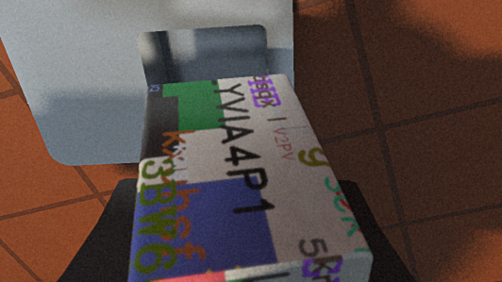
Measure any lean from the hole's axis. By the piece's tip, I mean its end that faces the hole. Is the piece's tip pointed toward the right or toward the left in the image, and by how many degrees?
Toward the left, 8°

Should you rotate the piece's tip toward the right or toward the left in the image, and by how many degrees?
Toward the right, 8°

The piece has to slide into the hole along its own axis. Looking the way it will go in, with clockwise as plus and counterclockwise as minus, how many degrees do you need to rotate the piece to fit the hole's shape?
-5°

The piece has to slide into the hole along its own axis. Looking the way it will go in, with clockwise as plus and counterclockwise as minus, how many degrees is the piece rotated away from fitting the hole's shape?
+5°

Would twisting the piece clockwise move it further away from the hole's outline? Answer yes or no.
Yes

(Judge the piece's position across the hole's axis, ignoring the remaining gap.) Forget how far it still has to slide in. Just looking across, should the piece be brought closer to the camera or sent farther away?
closer

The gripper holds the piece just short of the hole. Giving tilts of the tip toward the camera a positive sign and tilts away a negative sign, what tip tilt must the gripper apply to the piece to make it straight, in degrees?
+4°

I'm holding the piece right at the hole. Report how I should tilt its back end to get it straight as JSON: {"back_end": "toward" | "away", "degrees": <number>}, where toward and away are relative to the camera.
{"back_end": "away", "degrees": 4}

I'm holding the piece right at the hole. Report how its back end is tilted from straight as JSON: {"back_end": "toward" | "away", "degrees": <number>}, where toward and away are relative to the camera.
{"back_end": "toward", "degrees": 4}

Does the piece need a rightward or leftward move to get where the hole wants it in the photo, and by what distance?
Leftward, 3.3 mm

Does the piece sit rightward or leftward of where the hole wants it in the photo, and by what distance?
Rightward, 3.3 mm
